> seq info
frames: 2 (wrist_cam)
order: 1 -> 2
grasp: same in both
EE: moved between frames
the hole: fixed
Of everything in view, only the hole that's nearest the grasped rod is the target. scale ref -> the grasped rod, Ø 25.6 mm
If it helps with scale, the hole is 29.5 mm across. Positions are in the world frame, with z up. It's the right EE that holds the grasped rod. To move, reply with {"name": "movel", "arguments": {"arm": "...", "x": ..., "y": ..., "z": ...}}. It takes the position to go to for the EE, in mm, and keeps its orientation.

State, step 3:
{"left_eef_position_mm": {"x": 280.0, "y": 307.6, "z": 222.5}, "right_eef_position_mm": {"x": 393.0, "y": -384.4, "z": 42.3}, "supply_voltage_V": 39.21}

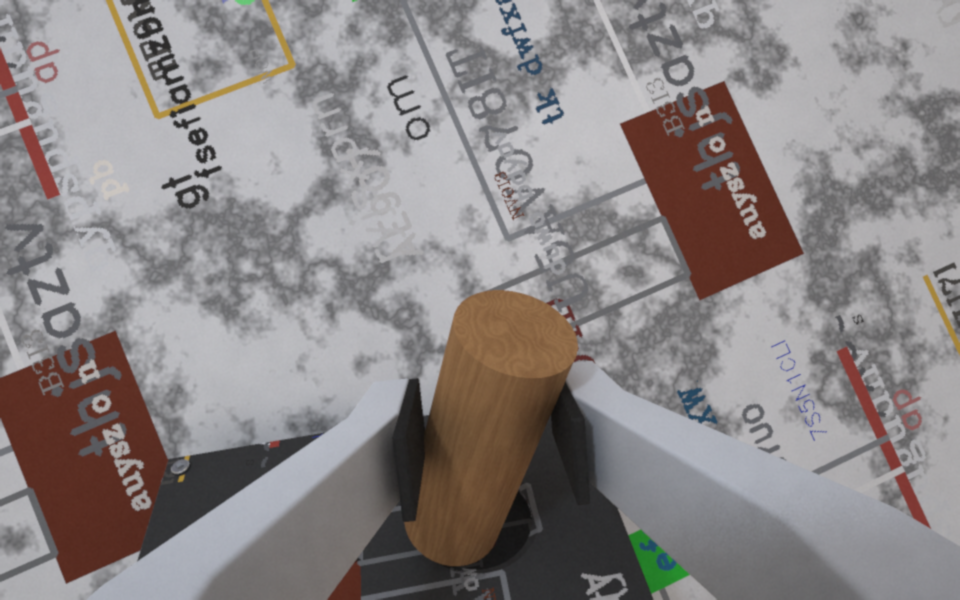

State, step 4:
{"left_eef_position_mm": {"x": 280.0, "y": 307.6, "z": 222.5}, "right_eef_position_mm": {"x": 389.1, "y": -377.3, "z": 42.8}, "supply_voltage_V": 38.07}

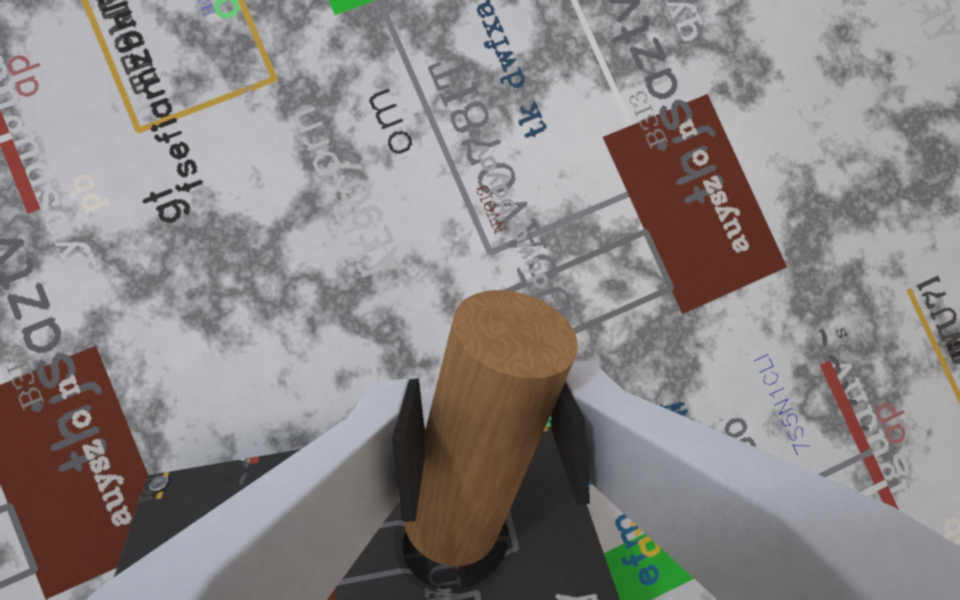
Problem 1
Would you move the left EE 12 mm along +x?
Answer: {"name": "movel", "arguments": {"arm": "left", "x": 292.0, "y": 307.6, "z": 222.5}}
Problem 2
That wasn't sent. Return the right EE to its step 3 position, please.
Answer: {"name": "movel", "arguments": {"arm": "right", "x": 393.0, "y": -384.4, "z": 42.3}}
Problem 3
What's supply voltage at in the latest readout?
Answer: 38.07 V
